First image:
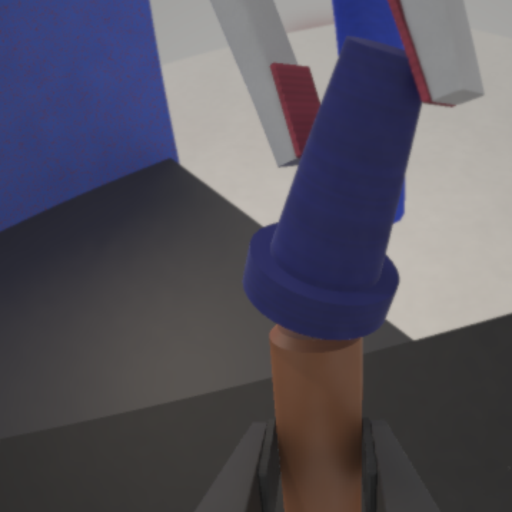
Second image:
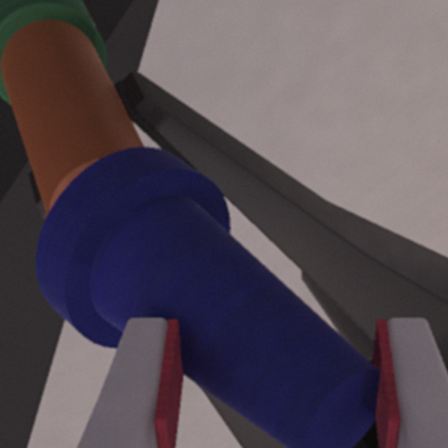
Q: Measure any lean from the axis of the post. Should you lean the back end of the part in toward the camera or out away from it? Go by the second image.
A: toward
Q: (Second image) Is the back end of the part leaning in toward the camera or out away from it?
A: away
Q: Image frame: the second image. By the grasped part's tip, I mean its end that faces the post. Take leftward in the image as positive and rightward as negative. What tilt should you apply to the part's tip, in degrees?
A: -20°
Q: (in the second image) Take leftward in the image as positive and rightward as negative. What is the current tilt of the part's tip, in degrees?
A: 20°
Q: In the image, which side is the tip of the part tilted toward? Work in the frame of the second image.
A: Left
